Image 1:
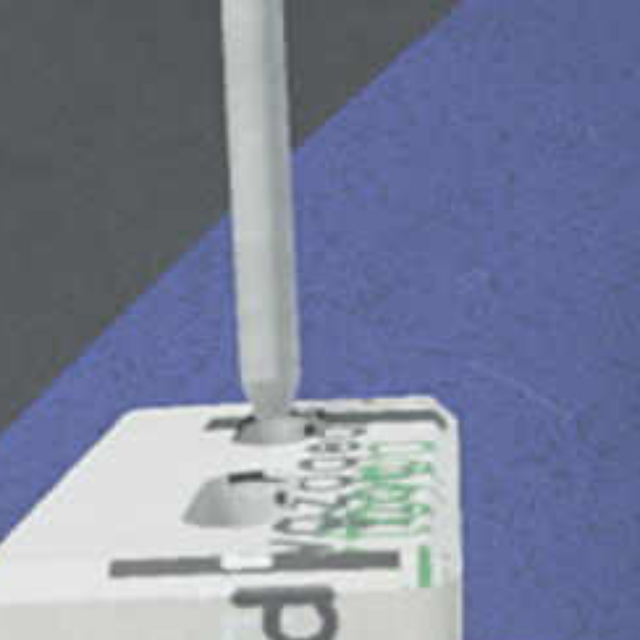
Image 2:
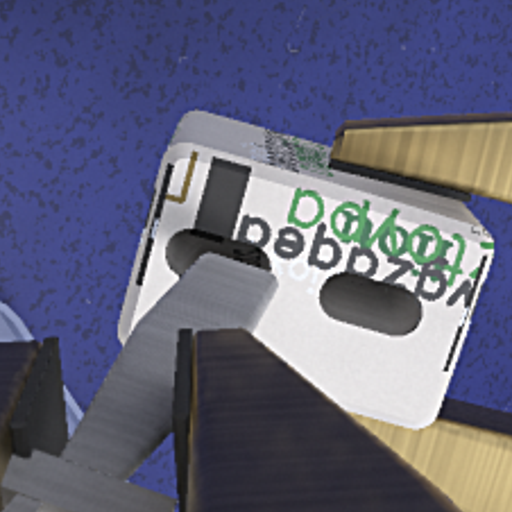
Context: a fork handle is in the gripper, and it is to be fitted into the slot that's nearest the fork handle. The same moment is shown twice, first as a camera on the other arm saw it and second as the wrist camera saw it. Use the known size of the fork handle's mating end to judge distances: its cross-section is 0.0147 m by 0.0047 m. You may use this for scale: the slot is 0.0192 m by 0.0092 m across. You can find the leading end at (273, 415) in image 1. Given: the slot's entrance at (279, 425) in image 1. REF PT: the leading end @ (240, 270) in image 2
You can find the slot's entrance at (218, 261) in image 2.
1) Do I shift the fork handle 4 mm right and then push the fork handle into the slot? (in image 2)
No. That move goes the wrong way. Tilt the fork handle's back end 8.0° right and 2.2° down in the image, pivoting on its leading end. Move the fork handle 4 mm left. Then slide it straight in.
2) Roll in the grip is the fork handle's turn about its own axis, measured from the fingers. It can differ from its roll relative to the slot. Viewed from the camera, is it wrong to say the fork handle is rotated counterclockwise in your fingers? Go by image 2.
Yes
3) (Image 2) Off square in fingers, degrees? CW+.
+19.8°
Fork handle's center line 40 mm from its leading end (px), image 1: (254, 34)
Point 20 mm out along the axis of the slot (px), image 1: (266, 239)
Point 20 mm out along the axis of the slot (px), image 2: (215, 290)
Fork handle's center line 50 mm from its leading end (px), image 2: (186, 343)
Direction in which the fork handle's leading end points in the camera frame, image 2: [0.23, -0.29, 0.93]
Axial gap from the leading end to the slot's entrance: 2 mm
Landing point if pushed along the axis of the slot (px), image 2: (240, 267)
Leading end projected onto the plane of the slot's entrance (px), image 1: (274, 434)
